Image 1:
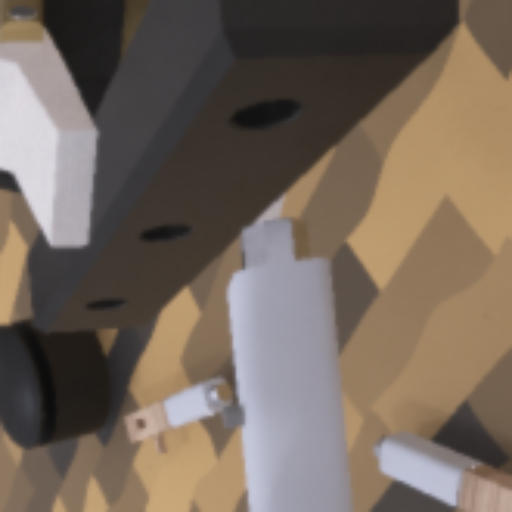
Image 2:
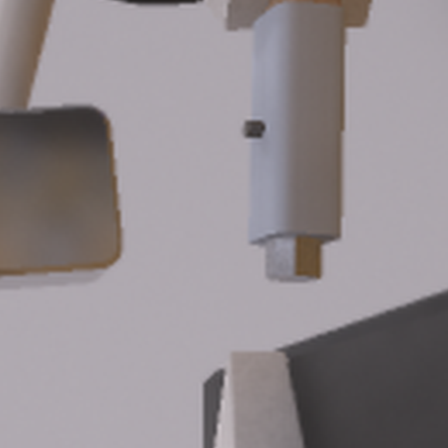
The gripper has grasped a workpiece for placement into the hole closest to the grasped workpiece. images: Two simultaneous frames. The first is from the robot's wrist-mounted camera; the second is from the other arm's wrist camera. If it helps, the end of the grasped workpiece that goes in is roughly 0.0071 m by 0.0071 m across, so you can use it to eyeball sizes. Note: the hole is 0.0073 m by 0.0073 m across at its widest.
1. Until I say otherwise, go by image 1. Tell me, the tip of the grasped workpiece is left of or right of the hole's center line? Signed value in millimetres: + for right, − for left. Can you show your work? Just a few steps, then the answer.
Leading end at (272, 228), hole at (265, 115)
Gap along the axis ≈ 11.9 mm
Pushed straight in, it lands at (264, 120)
Its miss has a component of 2.1 px left
Scale that way ≈ 9.33 px/mm
Offset = 2.1 / 9.33 = 0.2 mm
So: -0.2
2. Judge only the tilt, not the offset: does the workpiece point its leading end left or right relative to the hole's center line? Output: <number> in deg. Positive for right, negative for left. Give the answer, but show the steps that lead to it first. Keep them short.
Leading end at (272, 228)
30 mm back along its center line: (298, 494)
If it were straight, that would be at (292, 494)
The difference has a component of 5.6 px right
At about 9.06 px/mm, that's 5.6 / 9.06 = 0.6 mm
Its back end leans asin(0.6 / 30) = 1° that way, so its leading end points left
So: -1
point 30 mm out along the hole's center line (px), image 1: (286, 388)
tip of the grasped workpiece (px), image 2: (293, 279)
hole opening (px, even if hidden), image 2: (289, 365)
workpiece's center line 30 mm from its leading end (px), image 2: (297, 63)
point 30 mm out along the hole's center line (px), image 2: (289, 151)
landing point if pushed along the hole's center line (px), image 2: (293, 364)
